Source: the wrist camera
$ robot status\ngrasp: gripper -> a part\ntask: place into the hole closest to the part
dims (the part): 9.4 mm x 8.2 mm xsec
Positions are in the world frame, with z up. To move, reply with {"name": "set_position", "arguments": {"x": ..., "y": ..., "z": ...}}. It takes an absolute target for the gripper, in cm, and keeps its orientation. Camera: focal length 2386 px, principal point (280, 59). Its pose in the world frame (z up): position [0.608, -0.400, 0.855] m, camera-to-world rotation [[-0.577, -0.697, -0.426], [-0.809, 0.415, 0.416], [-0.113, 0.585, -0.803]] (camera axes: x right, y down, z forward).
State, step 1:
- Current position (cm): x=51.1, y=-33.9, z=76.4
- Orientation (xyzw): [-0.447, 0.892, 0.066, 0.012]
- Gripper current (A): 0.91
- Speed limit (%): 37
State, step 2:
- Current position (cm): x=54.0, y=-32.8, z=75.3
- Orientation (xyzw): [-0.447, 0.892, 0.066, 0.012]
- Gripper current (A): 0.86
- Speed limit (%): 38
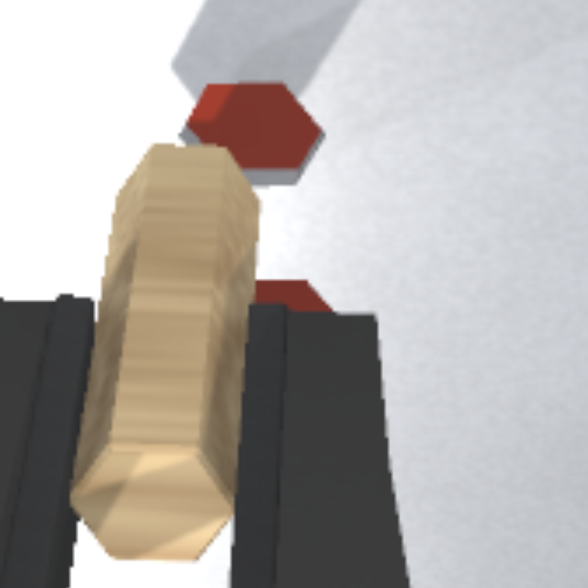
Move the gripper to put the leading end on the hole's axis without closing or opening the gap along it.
{"name": "set_position", "arguments": {"x": 53.9, "y": -33.2, "z": 75.3}}
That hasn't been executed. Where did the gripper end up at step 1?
x=51.1, y=-33.9, z=76.4
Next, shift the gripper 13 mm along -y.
{"name": "set_position", "arguments": {"x": 54.0, "y": -34.1, "z": 75.3}}
